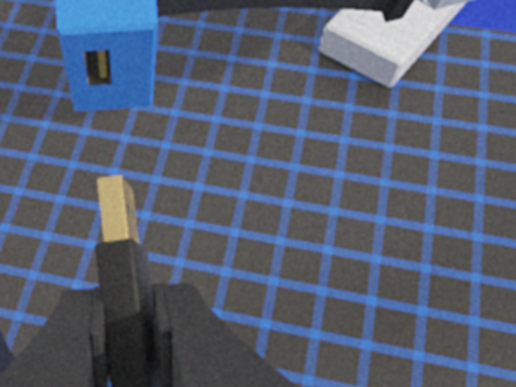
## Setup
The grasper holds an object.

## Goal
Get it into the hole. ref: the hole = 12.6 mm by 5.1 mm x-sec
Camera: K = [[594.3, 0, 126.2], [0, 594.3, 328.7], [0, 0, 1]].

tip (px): (115, 183)
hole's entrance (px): (98, 68)
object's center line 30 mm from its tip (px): (133, 342)
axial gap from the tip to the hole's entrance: 25.3 mm
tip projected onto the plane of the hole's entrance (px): (108, 57)
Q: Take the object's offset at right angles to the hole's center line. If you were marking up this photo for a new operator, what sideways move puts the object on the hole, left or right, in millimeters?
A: Left, 2.0 mm
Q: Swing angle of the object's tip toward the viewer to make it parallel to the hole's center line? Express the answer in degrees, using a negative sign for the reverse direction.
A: -5
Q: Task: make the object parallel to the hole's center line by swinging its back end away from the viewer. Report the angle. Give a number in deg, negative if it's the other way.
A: -5
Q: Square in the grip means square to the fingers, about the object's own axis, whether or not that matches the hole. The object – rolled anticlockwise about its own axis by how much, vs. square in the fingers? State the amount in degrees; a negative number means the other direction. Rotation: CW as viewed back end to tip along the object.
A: 10
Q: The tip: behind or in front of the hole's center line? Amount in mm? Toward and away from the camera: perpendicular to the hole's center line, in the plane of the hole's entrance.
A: in front, 3.7 mm
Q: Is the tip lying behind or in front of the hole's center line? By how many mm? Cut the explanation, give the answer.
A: in front, 3.7 mm
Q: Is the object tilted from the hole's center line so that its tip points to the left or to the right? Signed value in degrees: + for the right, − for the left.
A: -3
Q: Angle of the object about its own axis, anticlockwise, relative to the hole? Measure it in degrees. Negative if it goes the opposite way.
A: 11
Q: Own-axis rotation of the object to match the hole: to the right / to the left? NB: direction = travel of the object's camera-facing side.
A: right
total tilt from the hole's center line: 6°
